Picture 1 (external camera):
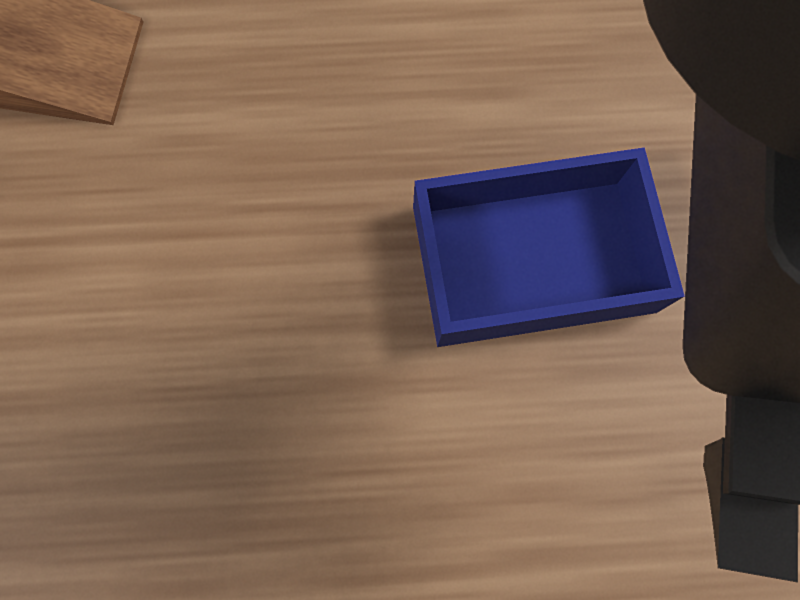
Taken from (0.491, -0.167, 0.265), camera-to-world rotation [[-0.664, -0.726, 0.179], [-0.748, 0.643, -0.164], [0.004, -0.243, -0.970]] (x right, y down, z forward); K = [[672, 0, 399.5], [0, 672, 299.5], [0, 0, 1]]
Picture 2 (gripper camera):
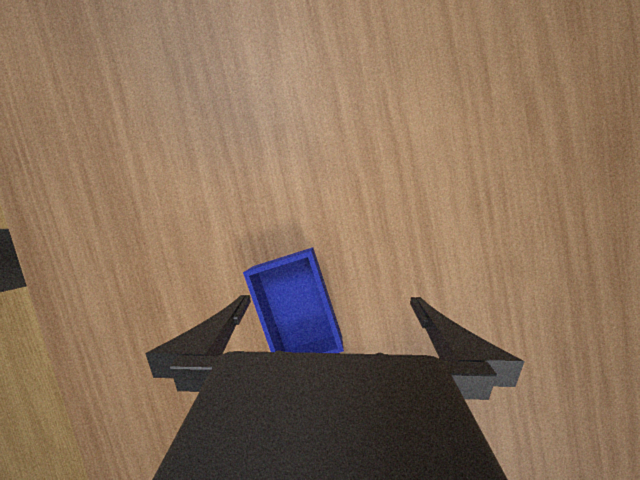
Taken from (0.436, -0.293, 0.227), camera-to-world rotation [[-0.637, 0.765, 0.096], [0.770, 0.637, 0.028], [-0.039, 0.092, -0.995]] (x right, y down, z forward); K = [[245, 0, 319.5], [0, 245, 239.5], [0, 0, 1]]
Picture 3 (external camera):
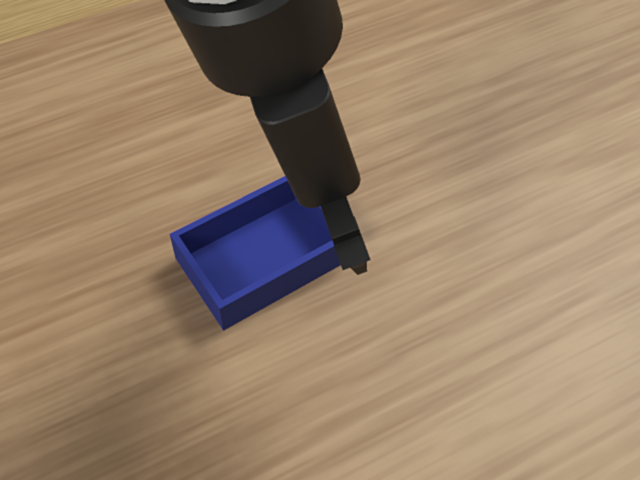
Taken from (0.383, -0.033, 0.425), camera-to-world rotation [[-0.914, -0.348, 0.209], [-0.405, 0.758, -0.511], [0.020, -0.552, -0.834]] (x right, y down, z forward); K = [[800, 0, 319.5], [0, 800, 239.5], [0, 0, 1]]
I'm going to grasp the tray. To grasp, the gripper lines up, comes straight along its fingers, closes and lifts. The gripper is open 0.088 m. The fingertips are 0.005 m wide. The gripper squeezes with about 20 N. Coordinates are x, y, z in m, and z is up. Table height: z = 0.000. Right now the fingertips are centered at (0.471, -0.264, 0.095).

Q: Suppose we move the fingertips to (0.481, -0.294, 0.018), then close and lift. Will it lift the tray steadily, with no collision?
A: No
